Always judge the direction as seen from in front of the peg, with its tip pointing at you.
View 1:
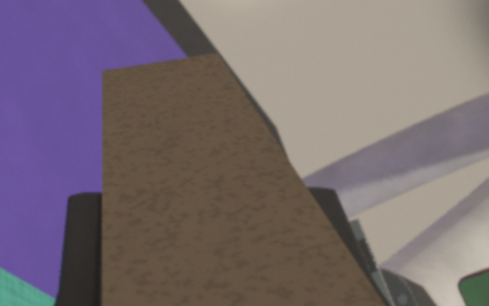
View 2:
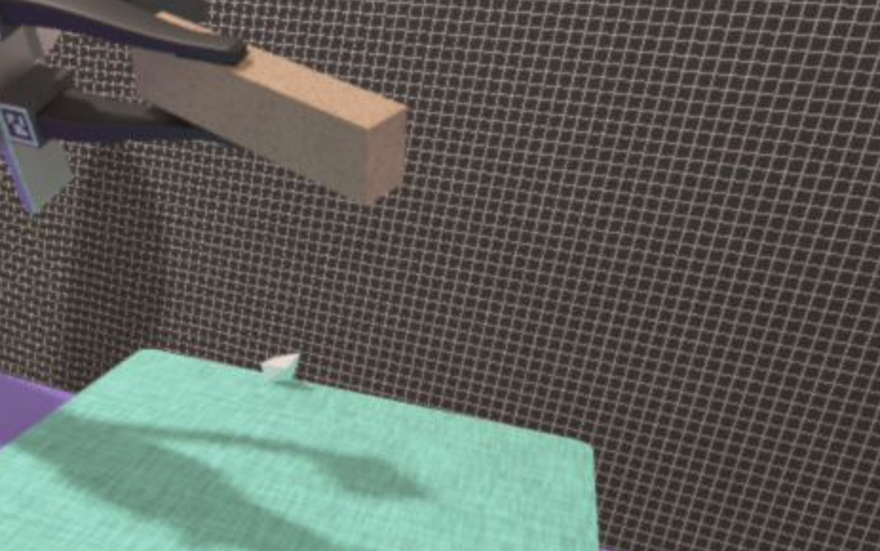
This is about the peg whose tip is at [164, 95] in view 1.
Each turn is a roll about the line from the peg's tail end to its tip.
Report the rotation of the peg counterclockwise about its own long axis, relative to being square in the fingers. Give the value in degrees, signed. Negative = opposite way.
-7
